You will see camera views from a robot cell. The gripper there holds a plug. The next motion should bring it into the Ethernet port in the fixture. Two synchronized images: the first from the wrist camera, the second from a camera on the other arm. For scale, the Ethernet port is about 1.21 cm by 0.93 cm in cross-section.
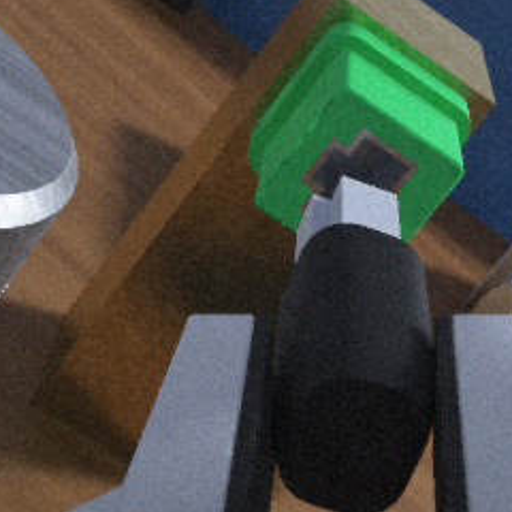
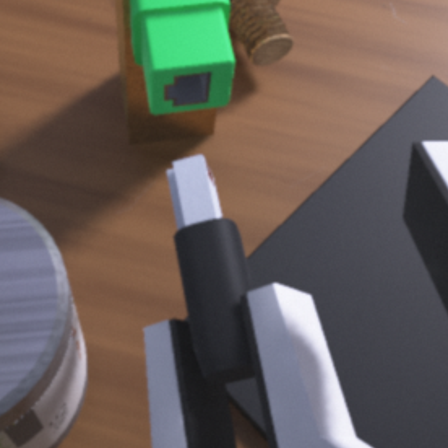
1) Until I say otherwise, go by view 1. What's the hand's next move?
Turn the plug 14° clockwise, as seen from its rear end. Shift the plug 1.1 mm right and 4.3 mm away from the camera. Then push it straight in.
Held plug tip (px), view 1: (350, 227)
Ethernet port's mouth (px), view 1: (359, 187)
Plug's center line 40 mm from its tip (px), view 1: (353, 427)
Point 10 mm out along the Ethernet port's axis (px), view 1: (359, 220)
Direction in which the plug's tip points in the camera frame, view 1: [-0.03, -0.38, 0.92]
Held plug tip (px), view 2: (193, 168)
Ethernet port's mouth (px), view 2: (191, 89)
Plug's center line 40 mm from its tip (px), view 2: (232, 357)
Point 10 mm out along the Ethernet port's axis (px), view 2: (198, 126)
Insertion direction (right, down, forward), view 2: [-0.15, -0.81, 0.57]
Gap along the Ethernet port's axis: 21.7 mm
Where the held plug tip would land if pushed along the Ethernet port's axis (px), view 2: (177, 84)
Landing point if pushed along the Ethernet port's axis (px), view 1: (351, 155)

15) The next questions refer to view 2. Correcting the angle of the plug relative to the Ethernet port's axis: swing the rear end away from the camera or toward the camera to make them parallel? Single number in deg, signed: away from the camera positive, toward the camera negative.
-1
